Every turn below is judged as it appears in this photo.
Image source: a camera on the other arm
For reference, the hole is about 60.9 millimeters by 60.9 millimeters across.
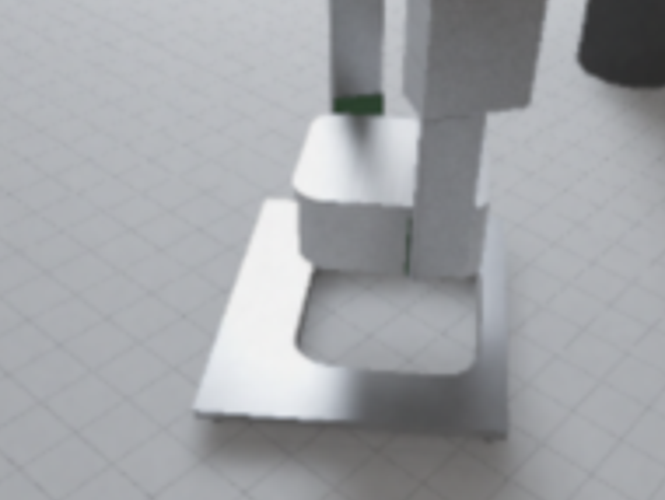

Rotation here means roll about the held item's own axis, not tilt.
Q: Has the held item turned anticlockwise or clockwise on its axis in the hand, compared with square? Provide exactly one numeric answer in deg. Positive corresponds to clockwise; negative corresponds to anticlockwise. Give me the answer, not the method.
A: 24
